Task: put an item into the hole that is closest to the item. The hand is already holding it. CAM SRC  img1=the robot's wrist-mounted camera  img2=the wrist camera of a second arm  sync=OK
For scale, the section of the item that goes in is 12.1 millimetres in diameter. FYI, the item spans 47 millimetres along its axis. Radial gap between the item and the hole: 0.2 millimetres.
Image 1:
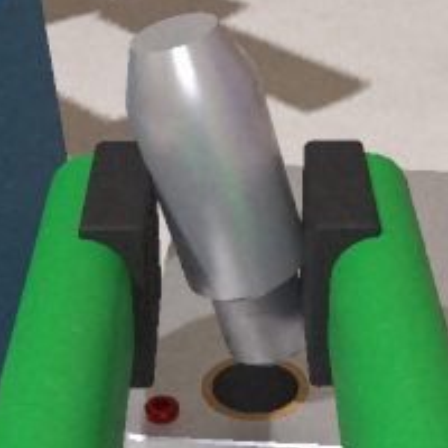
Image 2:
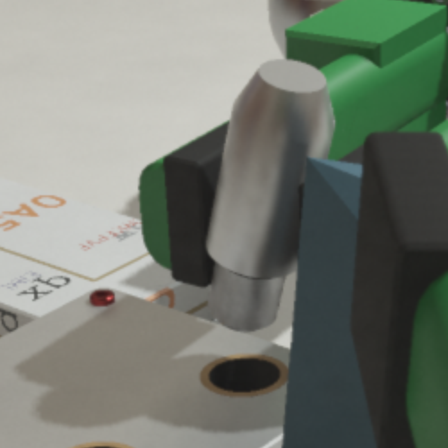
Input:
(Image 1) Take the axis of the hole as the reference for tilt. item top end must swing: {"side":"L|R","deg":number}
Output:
{"side":"R","deg":15}
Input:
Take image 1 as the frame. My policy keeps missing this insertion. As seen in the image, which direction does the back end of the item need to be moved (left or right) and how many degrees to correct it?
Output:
Right, 15 degrees
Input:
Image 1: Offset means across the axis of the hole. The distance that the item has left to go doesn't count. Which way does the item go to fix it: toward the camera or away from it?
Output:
Away from the camera, 3.0 mm.
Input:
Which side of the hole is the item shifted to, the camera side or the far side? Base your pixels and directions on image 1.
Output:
The camera side, 3.0 mm.
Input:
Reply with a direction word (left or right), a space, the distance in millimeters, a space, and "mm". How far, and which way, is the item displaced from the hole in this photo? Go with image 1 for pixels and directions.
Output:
right 2.5 mm
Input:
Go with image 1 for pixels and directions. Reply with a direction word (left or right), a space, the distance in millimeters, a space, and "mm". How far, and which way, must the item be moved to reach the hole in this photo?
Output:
left 2.5 mm
